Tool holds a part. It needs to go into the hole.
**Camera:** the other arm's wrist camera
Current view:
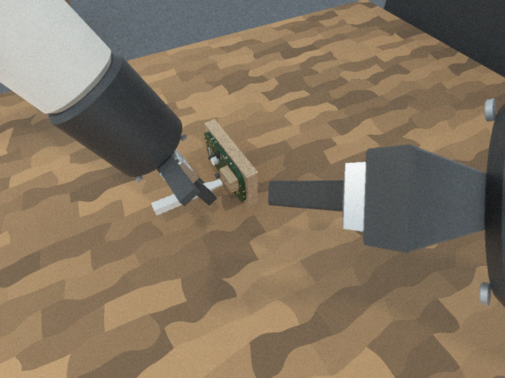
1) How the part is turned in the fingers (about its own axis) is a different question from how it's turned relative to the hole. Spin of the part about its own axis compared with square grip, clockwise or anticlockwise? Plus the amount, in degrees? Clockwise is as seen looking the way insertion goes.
Hard to tell from this view: probably between 61° clockwise and 6° anticlockwise. A closer look or another angle would help.

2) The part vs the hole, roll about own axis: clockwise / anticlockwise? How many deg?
Unclear from this view: probably between 49° clockwise and 18° anticlockwise. A closer look or another angle would help.

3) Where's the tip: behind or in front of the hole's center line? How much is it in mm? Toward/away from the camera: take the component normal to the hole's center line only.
Hard to tell from this view: somewhere between 17.0 mm in front and 1.0 mm behind. I'd look again from closer, or from another side.

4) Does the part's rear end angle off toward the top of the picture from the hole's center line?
yes

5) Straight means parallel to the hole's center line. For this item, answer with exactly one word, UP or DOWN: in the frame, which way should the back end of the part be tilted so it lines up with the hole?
DOWN
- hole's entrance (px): (225, 181)
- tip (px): (221, 182)
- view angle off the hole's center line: 77°
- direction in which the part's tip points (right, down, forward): [0.86, -0.37, 0.35]
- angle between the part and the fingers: 63°
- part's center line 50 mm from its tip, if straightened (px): (170, 206)
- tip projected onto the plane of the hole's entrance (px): (225, 180)
